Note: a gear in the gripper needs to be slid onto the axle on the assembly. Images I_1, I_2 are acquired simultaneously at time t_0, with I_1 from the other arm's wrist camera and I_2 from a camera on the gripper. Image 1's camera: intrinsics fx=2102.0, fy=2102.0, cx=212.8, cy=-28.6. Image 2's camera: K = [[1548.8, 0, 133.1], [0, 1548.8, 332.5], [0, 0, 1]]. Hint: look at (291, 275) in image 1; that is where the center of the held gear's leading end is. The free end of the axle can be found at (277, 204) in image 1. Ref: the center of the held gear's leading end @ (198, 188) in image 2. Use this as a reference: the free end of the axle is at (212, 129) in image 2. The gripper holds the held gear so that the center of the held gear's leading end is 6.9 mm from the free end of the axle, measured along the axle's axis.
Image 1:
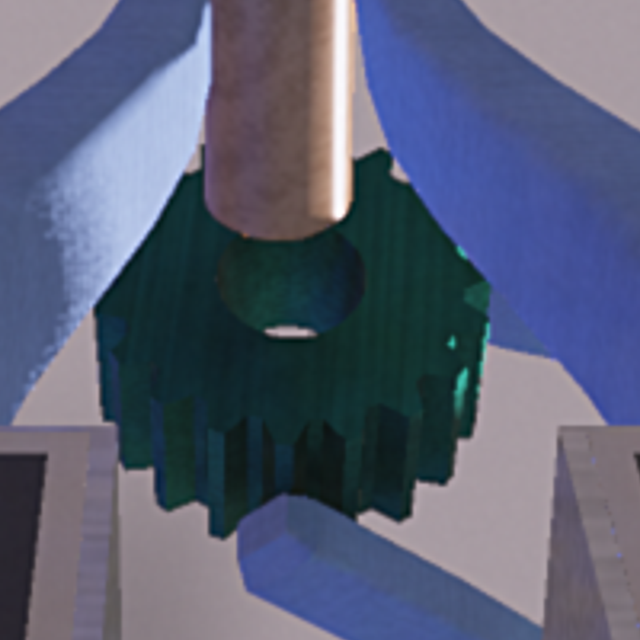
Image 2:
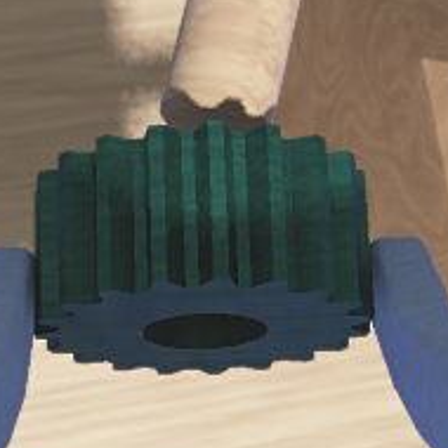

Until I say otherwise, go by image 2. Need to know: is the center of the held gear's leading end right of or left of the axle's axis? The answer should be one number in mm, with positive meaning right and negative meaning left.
0.0
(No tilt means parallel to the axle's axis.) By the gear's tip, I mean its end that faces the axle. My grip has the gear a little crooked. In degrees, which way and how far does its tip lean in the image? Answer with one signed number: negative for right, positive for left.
14°
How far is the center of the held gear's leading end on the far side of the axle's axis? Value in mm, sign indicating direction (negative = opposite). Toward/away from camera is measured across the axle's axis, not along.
-1.2
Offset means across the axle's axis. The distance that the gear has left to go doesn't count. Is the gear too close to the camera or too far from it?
Too close
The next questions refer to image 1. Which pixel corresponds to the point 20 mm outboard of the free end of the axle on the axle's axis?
(276, 404)
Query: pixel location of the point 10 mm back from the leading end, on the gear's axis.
(289, 352)
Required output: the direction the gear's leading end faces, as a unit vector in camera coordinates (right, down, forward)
[-0.01, -0.73, -0.68]
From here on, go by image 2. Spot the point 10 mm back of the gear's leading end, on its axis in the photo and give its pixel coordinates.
(202, 286)
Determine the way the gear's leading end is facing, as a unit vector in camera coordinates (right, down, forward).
[-0.02, -0.96, 0.28]
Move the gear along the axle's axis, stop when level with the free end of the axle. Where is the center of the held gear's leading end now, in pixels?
(214, 124)
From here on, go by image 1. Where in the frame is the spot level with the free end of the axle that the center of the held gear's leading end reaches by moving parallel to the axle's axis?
(292, 204)
